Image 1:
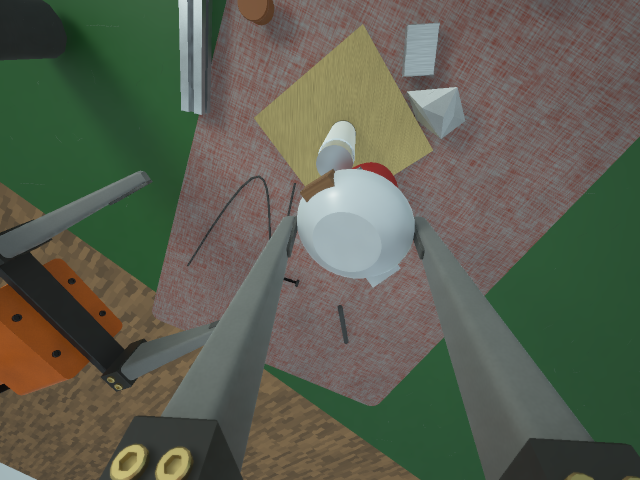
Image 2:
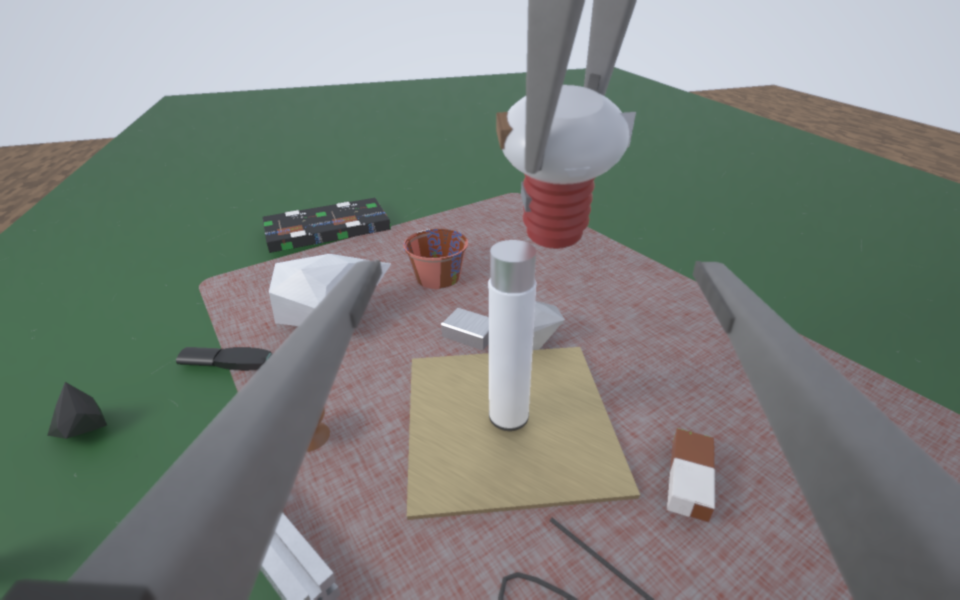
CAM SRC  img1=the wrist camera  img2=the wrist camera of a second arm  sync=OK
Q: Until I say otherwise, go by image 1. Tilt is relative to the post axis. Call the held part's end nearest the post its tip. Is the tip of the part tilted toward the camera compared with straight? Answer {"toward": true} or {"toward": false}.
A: {"toward": true}

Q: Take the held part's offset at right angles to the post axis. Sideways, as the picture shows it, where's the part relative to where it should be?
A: Too far right

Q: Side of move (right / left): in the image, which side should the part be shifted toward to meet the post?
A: Left

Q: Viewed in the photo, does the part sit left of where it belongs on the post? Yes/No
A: No

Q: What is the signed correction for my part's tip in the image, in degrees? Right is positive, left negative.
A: -11.2°

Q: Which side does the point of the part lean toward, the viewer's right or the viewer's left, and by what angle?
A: The viewer's right, 11.2°

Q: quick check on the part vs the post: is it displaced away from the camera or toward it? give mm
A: away from the camera, 11.9 mm

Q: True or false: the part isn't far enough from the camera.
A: False
